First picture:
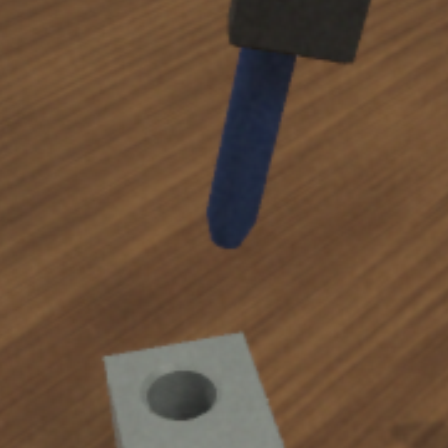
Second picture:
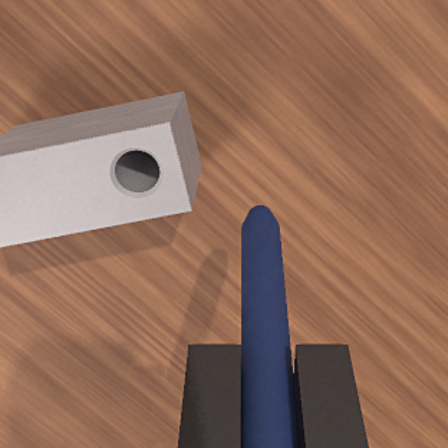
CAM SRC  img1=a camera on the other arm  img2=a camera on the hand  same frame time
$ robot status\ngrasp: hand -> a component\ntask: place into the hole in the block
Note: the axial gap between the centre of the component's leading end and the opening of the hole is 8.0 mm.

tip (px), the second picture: (260, 214)
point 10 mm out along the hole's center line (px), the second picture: (129, 186)
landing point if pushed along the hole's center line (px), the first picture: (227, 268)
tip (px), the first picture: (226, 239)
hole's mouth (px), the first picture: (181, 390)
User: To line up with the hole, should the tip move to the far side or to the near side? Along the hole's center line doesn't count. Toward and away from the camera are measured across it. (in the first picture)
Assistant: near side
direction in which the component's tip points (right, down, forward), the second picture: [0.00, -0.44, 0.90]
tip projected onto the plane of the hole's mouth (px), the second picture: (259, 203)
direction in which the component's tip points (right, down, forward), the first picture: [-0.20, 0.72, 0.66]
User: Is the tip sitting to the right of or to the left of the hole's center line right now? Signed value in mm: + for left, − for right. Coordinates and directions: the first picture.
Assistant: -10.7
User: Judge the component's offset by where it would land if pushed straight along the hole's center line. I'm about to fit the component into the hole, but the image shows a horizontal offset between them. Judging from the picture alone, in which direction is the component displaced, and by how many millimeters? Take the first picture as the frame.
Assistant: Right, 10.7 mm.
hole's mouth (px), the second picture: (136, 173)
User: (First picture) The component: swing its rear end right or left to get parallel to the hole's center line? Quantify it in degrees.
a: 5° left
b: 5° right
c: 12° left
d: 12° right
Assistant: c
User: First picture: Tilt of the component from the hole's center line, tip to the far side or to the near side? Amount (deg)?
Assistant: 0°
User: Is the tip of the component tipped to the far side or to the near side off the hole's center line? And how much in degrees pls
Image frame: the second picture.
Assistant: near side, 11°
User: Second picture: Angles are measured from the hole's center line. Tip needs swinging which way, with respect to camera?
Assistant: Away from the camera.
